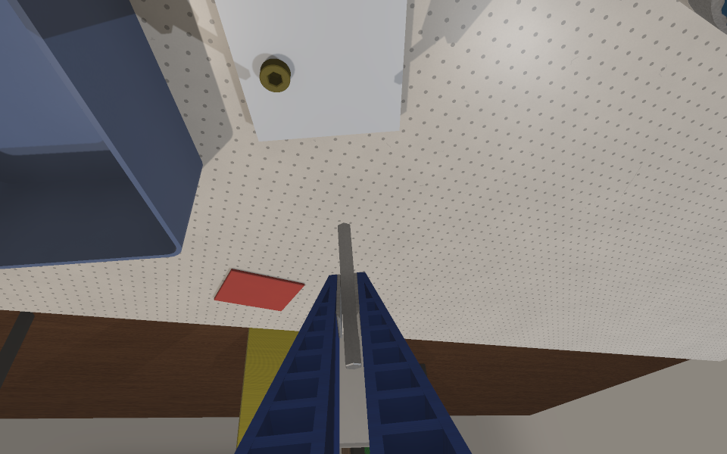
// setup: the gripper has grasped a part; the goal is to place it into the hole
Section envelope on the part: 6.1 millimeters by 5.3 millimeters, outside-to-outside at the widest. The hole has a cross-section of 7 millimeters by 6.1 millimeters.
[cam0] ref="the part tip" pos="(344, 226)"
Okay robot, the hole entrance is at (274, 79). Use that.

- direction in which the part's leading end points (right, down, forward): [-0.09, -0.79, 0.61]
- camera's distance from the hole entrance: 19.0 cm
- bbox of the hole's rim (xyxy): [267, 72, 282, 86]
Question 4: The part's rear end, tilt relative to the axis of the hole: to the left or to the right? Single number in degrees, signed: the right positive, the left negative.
0.0
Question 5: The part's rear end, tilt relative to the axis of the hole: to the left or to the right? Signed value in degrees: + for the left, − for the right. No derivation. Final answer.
0.0
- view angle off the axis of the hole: 31.5°
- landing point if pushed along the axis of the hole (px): (337, 134)
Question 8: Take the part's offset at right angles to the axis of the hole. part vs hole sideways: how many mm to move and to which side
30.6 mm, left
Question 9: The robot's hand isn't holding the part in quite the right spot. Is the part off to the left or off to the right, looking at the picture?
It's off to the right.
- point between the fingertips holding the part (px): (348, 284)
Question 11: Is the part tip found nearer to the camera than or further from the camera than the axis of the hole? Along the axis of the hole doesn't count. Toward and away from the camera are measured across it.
further
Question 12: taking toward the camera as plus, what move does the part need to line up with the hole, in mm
+29.4 mm
